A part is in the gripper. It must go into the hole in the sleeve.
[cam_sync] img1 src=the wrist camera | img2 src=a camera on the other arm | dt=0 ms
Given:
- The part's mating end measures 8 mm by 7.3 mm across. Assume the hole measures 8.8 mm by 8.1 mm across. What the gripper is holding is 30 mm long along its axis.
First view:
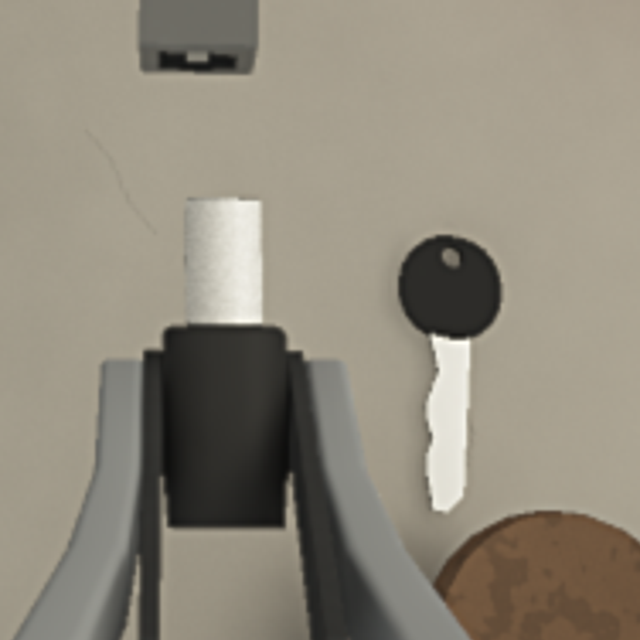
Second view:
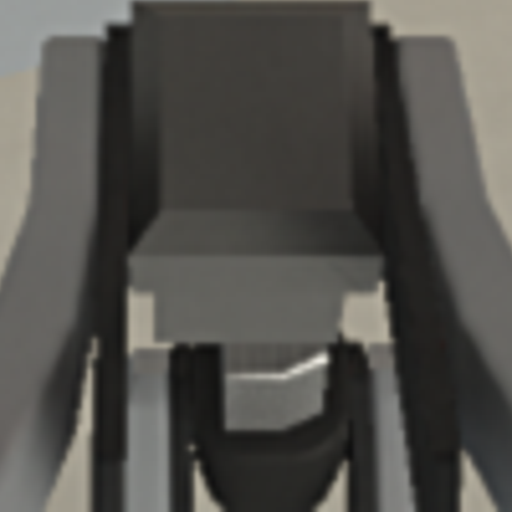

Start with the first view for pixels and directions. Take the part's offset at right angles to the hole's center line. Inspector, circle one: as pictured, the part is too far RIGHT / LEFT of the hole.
Right
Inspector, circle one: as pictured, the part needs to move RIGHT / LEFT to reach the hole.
Left
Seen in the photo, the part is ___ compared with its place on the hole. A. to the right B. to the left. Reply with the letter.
A
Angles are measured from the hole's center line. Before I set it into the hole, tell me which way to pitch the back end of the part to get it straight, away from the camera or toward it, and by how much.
Away from the camera by 2°
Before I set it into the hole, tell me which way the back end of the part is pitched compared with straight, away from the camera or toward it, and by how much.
Toward the camera by 2°
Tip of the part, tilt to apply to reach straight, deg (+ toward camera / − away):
2°
